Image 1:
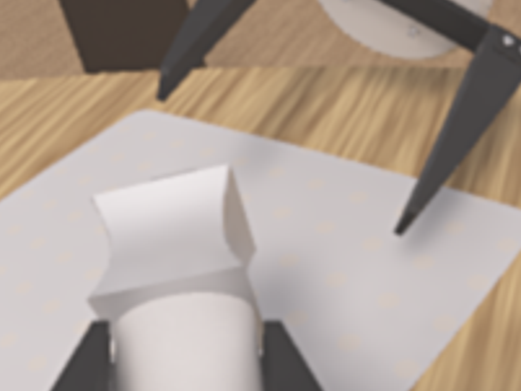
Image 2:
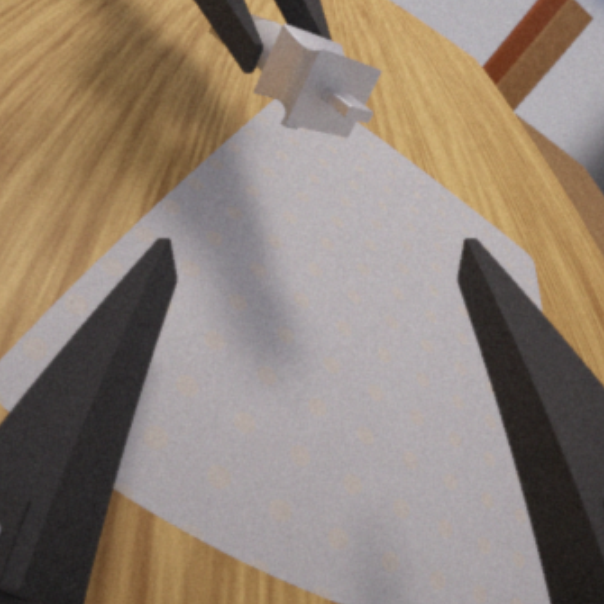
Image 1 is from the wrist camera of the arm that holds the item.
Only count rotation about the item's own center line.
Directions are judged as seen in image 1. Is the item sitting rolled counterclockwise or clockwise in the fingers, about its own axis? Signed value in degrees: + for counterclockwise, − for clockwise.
15

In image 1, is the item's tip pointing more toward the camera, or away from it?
Away

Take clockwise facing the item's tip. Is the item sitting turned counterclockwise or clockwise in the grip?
Clockwise

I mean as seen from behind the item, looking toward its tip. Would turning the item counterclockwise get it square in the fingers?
No

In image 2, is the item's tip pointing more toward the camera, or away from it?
Toward

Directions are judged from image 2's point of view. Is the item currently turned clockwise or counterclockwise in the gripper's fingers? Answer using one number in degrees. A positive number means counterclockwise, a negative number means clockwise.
-15
